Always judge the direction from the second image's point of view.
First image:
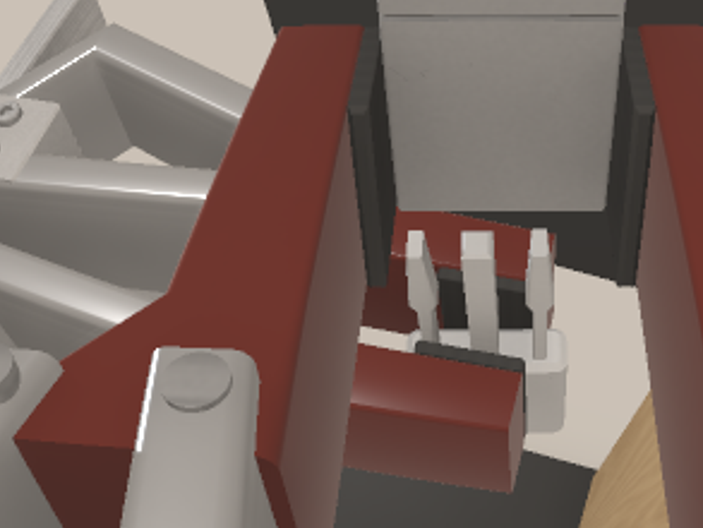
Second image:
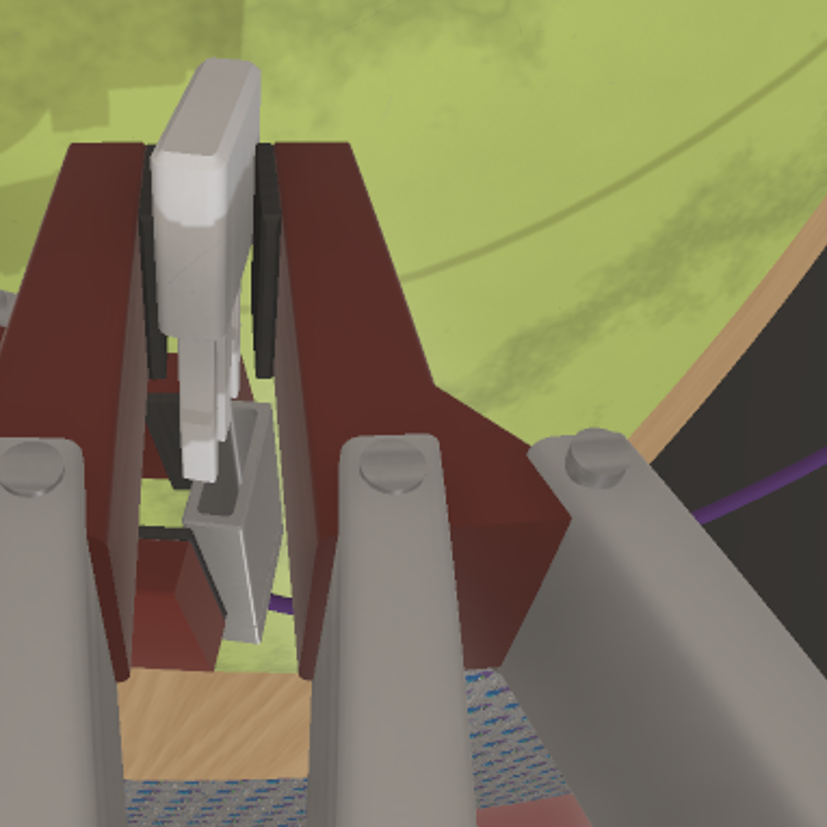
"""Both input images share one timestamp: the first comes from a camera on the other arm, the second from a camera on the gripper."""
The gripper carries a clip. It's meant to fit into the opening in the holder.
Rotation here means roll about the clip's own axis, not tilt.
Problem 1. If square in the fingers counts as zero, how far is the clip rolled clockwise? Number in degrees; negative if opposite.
12
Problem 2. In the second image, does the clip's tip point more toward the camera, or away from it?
away
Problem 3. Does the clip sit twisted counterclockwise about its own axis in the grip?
no
